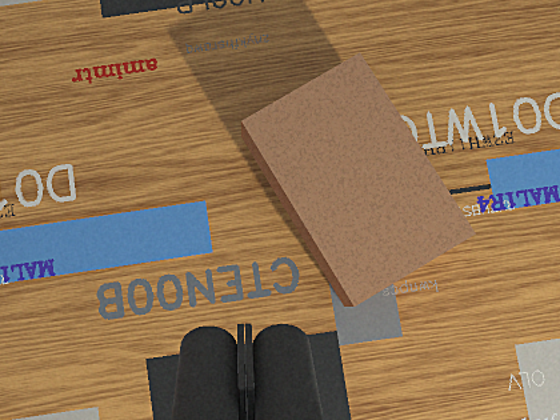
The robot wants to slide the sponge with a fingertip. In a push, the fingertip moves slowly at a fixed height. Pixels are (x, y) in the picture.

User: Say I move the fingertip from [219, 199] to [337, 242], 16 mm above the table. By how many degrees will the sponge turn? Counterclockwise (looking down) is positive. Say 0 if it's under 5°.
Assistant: 22
